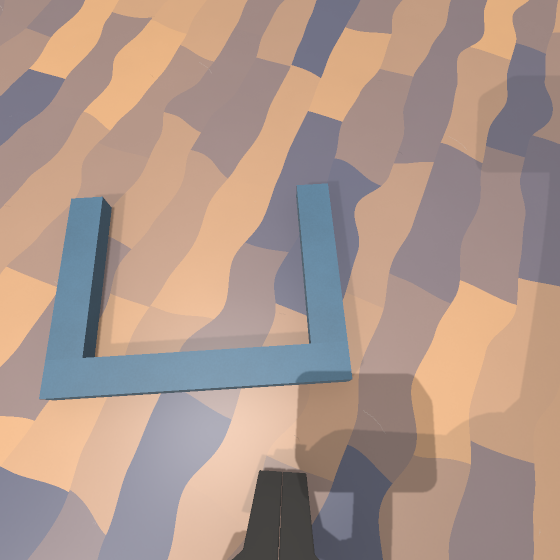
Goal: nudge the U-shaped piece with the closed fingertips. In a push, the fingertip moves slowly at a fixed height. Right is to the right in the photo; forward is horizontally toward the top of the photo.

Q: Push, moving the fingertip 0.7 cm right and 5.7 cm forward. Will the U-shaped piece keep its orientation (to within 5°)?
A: No

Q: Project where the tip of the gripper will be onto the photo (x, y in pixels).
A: (298, 336)

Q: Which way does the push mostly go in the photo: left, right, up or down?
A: up

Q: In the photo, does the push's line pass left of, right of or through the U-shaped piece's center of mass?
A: Right of it

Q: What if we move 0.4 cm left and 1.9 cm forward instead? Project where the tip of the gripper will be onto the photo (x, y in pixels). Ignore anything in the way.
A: (273, 430)

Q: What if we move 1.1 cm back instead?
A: (282, 516)

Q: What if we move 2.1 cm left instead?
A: (226, 482)

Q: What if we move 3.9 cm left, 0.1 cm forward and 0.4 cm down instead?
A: (184, 480)
